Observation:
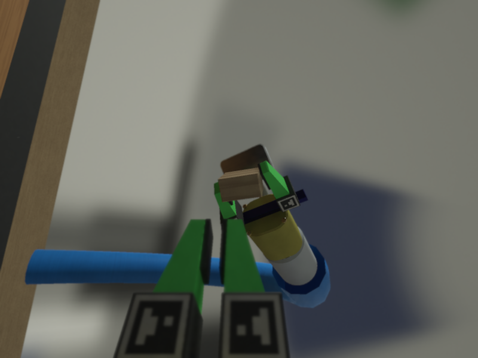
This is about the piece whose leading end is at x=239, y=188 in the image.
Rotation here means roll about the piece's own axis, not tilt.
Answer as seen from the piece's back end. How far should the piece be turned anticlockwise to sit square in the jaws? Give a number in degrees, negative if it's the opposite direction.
-14.7
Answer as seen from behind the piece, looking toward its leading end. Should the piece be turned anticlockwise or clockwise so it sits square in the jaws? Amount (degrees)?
14.7 degrees clockwise
